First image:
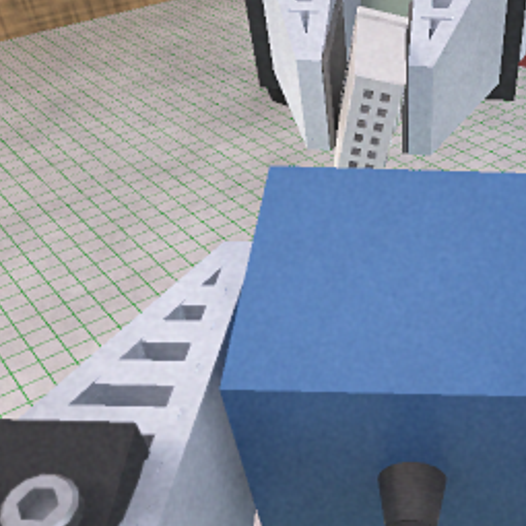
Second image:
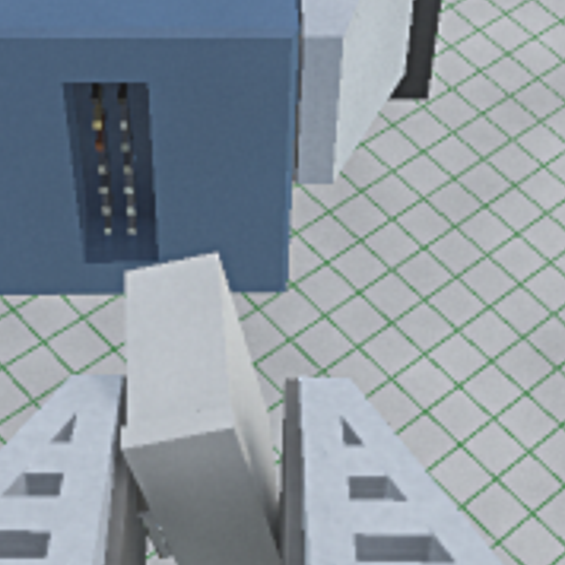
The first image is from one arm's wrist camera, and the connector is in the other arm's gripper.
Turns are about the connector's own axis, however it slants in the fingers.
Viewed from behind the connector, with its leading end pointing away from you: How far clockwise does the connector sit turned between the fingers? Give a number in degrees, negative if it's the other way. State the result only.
-13
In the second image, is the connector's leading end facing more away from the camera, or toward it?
Away
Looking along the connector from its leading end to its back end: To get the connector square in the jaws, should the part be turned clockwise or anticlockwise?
Anticlockwise
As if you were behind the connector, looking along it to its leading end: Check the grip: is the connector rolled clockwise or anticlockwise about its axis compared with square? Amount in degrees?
Anticlockwise, 13 degrees
